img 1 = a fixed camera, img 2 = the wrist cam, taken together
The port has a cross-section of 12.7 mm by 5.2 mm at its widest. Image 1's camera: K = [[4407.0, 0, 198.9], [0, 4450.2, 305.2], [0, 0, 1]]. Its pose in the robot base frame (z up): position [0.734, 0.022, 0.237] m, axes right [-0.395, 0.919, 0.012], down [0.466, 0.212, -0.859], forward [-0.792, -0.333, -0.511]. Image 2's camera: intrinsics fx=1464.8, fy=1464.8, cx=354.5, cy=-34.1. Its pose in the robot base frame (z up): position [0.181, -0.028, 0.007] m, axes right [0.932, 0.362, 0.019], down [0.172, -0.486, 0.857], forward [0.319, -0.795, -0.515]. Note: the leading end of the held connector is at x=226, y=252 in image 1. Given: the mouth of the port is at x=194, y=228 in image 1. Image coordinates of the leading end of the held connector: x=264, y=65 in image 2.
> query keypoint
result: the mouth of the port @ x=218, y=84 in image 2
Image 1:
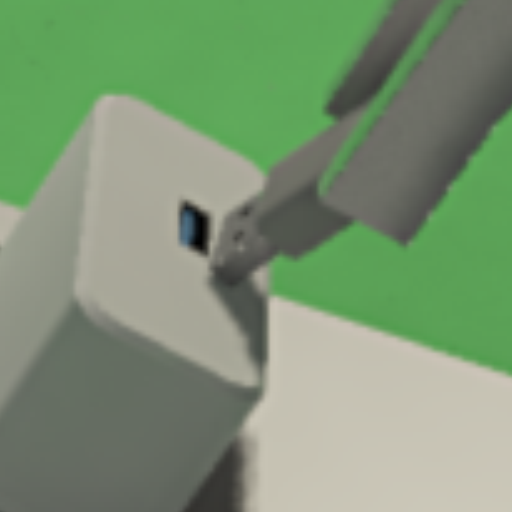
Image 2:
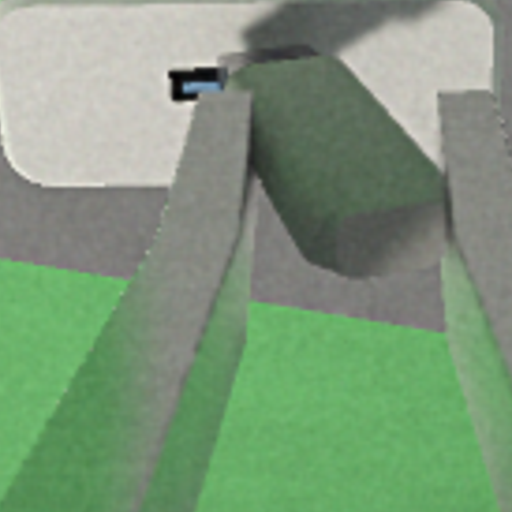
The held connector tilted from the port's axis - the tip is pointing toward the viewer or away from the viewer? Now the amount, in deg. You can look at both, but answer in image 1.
away, 12°
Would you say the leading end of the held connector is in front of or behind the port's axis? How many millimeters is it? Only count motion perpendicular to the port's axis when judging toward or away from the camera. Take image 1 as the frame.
in front, 4.9 mm
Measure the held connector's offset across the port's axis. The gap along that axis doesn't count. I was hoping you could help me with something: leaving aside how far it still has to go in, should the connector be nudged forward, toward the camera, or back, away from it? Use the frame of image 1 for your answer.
back
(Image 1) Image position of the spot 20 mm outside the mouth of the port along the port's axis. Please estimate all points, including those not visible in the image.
x=266, y=122
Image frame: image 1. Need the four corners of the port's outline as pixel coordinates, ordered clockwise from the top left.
x=181, y=198, x=211, y=214, x=208, y=258, x=177, y=242
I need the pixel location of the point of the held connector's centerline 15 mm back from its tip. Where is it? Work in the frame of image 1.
x=298, y=204
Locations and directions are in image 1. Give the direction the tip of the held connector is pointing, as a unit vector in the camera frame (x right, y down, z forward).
[-0.67, 0.44, 0.60]
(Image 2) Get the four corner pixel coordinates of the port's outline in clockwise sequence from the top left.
x=168, y=68, x=267, y=66, x=268, y=100, x=171, y=102
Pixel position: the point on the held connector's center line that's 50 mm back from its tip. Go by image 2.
x=383, y=228
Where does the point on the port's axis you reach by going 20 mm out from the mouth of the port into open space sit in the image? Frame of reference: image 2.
x=207, y=179
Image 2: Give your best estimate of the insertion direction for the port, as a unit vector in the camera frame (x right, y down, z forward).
[-0.02, -0.48, 0.87]
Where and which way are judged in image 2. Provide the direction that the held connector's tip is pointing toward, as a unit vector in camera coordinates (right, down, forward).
[-0.28, -0.25, 0.93]
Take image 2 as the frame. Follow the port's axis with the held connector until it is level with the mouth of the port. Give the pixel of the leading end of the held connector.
x=265, y=56
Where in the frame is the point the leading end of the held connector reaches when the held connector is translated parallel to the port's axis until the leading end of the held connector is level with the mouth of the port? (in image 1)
x=218, y=263
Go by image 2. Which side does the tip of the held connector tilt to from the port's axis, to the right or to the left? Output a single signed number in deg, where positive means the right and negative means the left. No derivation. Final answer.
-14
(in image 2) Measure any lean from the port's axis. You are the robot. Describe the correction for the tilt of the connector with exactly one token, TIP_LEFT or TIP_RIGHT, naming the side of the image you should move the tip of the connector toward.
TIP_RIGHT
